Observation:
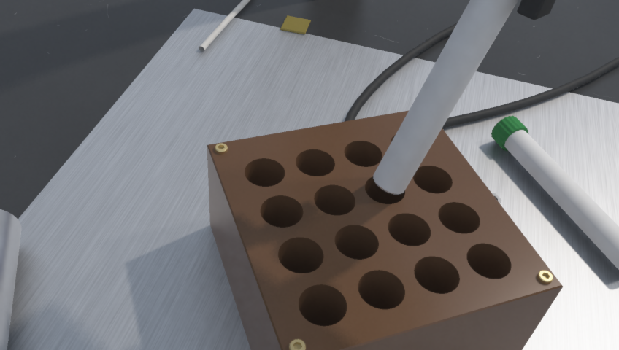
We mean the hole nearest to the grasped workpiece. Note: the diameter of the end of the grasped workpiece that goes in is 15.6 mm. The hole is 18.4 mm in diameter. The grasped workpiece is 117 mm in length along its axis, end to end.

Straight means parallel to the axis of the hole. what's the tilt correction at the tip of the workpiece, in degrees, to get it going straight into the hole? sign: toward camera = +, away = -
-16°
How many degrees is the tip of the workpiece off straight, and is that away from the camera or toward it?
16°, toward the camera
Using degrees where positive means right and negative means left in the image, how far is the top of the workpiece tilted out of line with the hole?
14°
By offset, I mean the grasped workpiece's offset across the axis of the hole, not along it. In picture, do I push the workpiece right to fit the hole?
No
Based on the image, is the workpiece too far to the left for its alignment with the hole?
No
